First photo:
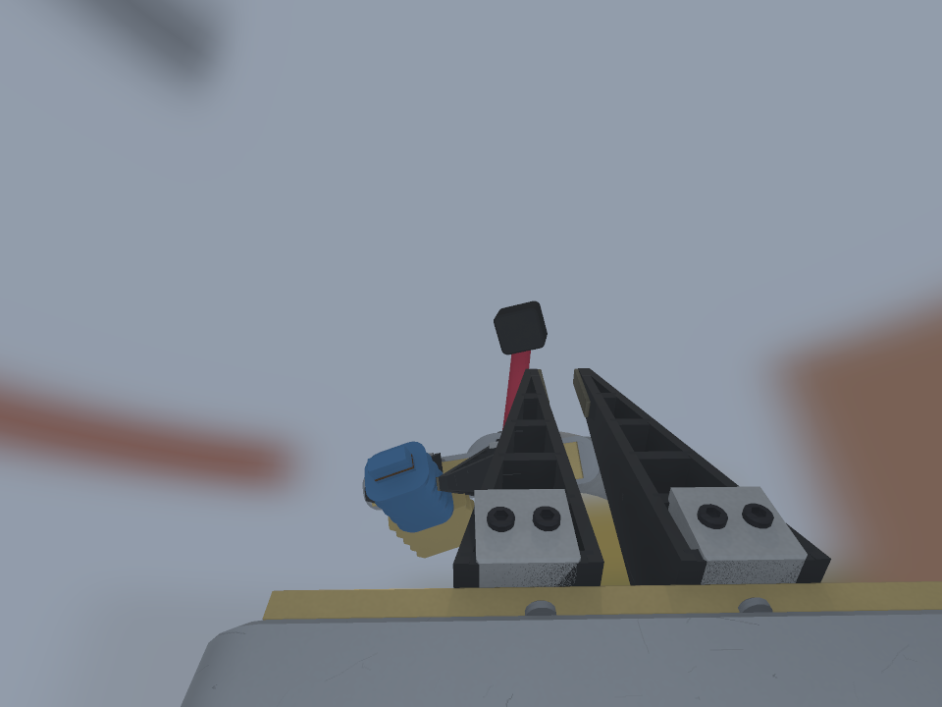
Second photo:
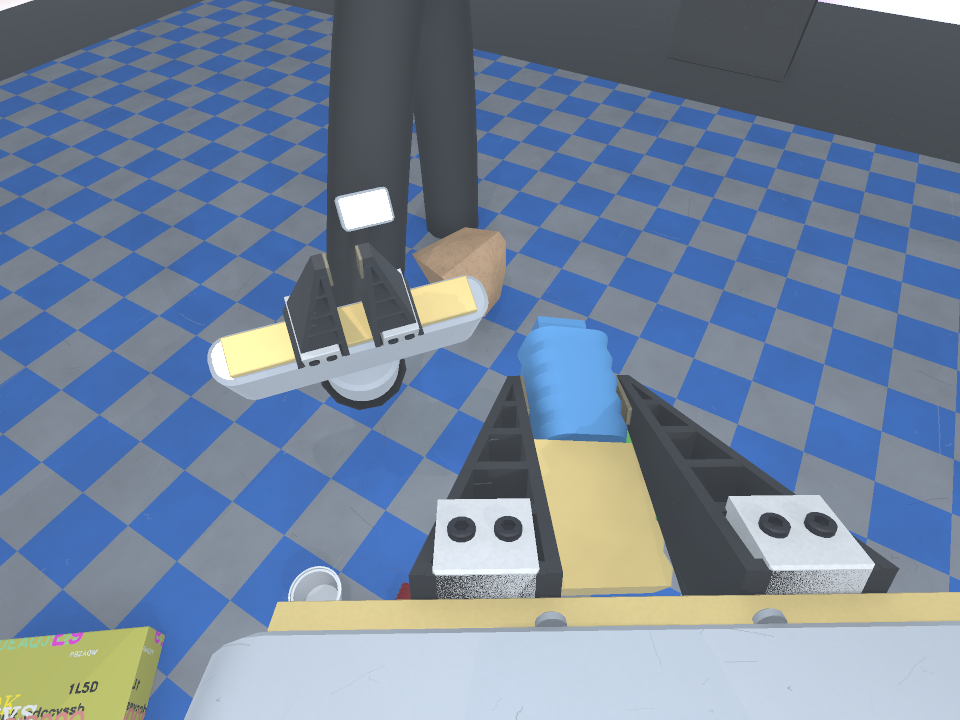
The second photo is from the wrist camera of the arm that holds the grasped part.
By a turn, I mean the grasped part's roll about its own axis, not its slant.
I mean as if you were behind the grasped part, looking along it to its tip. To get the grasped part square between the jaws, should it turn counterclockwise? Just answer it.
yes
